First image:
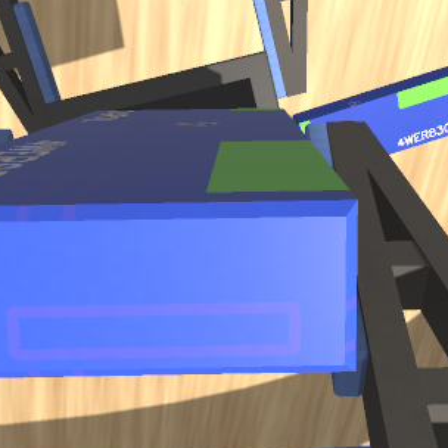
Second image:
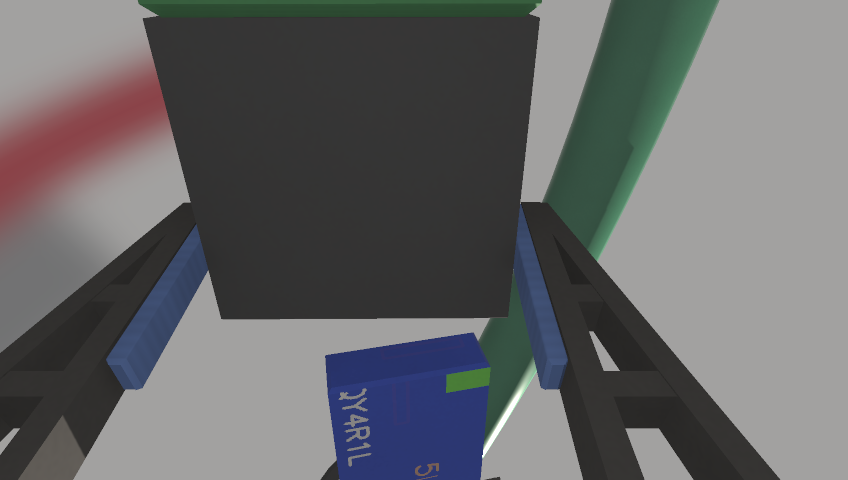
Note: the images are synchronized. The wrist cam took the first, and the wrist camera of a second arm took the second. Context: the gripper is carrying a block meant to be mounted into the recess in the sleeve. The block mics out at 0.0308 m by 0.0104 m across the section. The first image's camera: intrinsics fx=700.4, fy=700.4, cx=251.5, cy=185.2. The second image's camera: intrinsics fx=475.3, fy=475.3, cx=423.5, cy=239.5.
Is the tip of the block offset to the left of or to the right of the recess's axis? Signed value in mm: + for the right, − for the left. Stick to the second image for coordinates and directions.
5.7
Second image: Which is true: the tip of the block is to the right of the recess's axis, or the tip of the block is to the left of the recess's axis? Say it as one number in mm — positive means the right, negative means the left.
5.7
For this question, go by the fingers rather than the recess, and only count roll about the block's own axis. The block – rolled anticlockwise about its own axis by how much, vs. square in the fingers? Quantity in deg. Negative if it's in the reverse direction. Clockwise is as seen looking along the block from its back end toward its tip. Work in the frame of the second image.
0
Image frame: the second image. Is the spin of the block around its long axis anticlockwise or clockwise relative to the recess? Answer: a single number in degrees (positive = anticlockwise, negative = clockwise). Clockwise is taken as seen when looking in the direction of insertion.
-13
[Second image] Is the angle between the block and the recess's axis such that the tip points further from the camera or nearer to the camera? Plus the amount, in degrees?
0 degrees
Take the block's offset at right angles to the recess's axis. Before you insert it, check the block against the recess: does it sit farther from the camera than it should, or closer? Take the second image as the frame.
Closer
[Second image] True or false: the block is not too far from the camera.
True
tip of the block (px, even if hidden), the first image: (191, 140)
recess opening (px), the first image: (169, 137)
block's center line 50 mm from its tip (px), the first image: (152, 198)
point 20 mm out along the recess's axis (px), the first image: (157, 150)
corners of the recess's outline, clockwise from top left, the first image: (70, 120), (250, 77), (267, 153), (92, 194)
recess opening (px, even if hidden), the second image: (371, 278)
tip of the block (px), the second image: (406, 358)
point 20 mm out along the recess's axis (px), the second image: (377, 363)
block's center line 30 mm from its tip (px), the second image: (409, 458)
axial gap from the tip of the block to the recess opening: 18.5 mm
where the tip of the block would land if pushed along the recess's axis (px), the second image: (404, 278)
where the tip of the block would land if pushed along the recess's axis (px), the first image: (198, 129)
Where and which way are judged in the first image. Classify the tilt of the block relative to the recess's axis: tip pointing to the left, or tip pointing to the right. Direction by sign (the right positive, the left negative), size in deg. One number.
0
